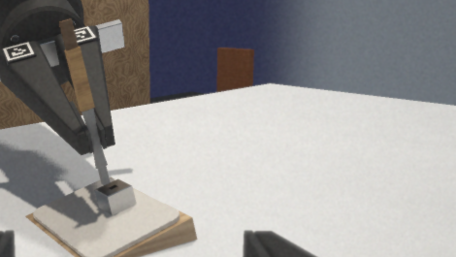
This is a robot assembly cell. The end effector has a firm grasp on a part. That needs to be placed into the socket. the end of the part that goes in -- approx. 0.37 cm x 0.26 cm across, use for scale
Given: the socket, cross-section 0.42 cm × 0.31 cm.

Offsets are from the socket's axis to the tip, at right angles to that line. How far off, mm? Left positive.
3.0 mm
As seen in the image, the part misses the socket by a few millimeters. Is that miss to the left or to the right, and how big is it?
To the left, 3.0 mm
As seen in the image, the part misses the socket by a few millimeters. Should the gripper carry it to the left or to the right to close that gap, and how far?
To the right, 3.0 mm
